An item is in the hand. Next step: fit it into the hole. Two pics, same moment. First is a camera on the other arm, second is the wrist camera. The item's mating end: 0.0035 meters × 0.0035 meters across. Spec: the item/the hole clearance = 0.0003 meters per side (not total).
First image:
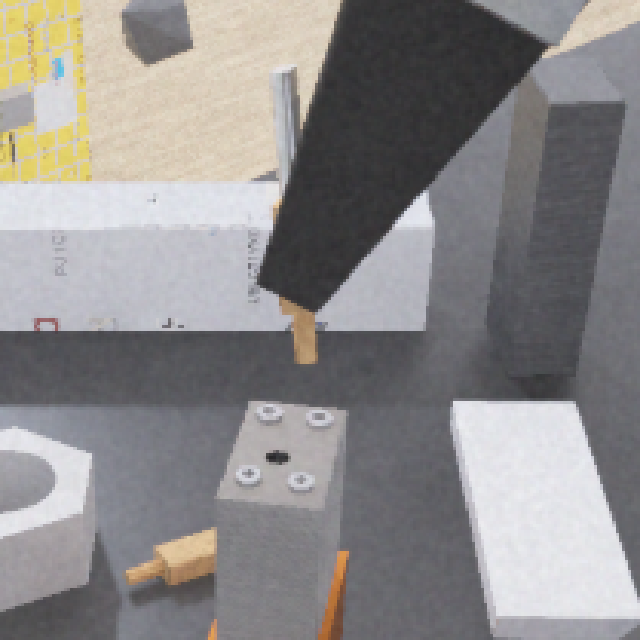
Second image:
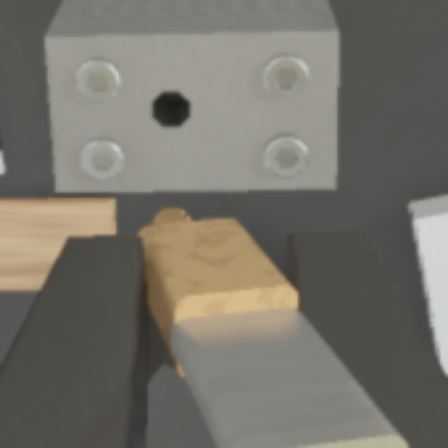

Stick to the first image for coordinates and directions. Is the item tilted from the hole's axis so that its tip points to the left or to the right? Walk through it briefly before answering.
Tip at (306, 361)
30 mm back along its center line: (291, 172)
If it were straight, that would be at (314, 186)
The difference has a component of 23.7 px to the left
At about 6.57 px/mm, that's 23.7 / 6.57 = 3.6 mm
Its tail end leans asin(3.6 / 30) = 7° that way, so its tip points to the right
Answer: Right
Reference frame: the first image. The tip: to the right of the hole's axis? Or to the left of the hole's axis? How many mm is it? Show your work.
Tip at (306, 361), hole at (278, 457)
Gap along the axis ≈ 19.2 mm
Pushed straight in, it lands at (302, 458)
Its miss has a component of 24.6 px to the right
Scale that way ≈ 5.79 px/mm
Offset = 24.6 / 5.79 = 4.2 mm
Answer: 4.2 mm right
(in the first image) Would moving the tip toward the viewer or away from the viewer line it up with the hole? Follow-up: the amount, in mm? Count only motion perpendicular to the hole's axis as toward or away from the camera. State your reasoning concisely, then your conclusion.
The first image: tip at (306, 361), hole at (278, 457)
The second image: tip at (171, 226), hole at (171, 109)
Let g be the gap along the axis, d the offset away from the first image's camera, and s the offset to the right in the first image
s ≈ 4.2 mm
In the first image it looks 15.8 mm out along the axis: 0.83 g + 0.56 d - 0.01 s = 15.8
In the second image it looks 1.1 mm across the axis (right is positive): 0.96 d + 0.28 s = 1.1
Solving: g = 19.1 mm, d = -0.1 mm
Answer: 0.1 mm away
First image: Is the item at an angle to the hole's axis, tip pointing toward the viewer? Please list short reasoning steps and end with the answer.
If it were straight, the item would be seen about 59° from end-on
It's seen about 74° from end-on
Its tail end leans 74 - 59 = 15° away from the viewer, so its tip points toward the viewer
Answer: Yes
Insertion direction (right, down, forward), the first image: [0.01, 0.75, 0.66]
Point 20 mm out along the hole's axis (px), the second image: (162, 187)
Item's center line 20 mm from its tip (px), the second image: (219, 303)
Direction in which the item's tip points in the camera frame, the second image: [-0.17, -0.17, 0.97]
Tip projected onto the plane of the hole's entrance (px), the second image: (177, 146)
